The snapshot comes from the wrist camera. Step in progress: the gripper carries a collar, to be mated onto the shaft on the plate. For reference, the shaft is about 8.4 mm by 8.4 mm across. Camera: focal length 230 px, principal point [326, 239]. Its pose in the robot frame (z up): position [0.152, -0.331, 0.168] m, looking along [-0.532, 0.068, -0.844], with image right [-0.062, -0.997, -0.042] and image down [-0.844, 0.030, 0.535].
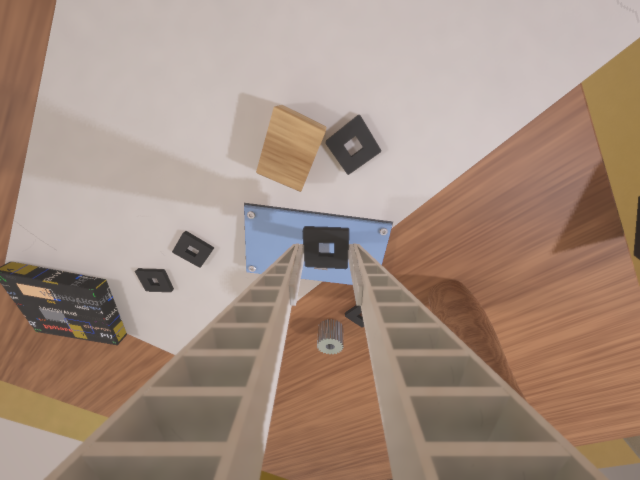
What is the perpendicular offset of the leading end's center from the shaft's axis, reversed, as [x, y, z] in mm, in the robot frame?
[-14.5, 4.0, 1.8]

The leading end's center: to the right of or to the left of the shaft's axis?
right

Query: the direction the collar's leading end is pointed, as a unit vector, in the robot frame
[-0.04, -0.05, -1.00]

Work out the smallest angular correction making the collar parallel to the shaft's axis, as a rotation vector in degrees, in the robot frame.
[4, 5, 0]

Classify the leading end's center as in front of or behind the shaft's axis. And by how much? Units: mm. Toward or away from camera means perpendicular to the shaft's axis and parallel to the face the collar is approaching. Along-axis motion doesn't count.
in front, 15.0 mm

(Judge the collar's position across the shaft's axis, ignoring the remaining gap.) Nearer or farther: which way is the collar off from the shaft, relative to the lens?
Nearer

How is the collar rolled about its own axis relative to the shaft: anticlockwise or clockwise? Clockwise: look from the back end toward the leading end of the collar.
anticlockwise

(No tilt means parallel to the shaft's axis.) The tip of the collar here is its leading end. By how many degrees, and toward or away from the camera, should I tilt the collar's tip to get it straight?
5 degrees, away from the camera.

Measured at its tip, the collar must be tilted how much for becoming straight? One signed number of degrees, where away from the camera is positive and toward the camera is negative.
+5°

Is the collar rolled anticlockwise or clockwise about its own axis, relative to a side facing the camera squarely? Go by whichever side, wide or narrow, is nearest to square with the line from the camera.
anticlockwise
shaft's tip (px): [321, 265]
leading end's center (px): [326, 246]
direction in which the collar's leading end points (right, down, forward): [0.09, -0.51, 0.86]
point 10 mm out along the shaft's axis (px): [320, 274]
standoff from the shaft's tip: 3.1 mm
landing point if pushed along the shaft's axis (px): [326, 243]
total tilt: 6°
